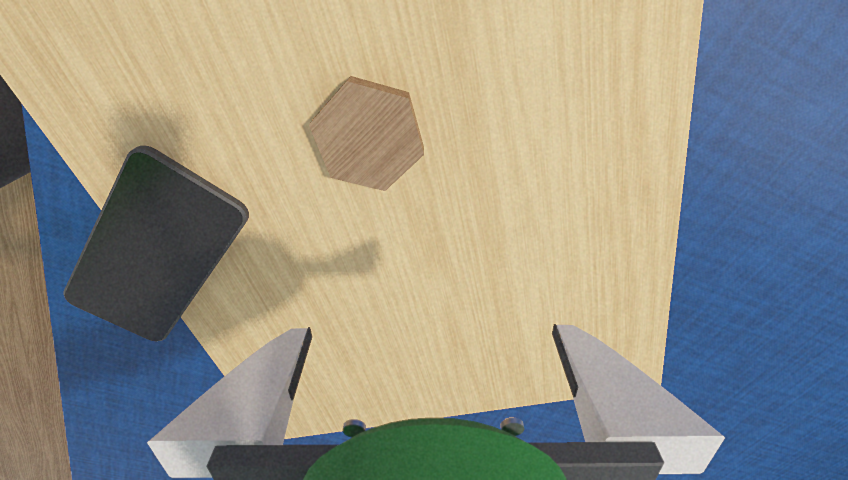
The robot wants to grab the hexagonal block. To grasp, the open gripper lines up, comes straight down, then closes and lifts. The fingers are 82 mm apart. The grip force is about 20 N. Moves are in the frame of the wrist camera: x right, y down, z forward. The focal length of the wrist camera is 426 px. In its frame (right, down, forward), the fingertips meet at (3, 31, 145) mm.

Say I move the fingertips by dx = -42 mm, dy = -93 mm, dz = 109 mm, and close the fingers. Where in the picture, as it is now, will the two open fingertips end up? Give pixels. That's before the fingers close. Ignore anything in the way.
(289, 137) and (426, 135)

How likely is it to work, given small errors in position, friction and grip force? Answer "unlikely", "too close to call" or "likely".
likely

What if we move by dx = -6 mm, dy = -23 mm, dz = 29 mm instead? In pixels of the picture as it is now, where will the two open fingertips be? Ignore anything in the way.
(314, 260) and (515, 257)

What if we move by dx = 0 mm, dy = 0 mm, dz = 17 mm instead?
(323, 322) and (538, 319)

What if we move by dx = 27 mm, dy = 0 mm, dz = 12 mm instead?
(393, 324) and (616, 322)

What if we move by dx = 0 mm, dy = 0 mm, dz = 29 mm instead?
(330, 316) and (530, 313)
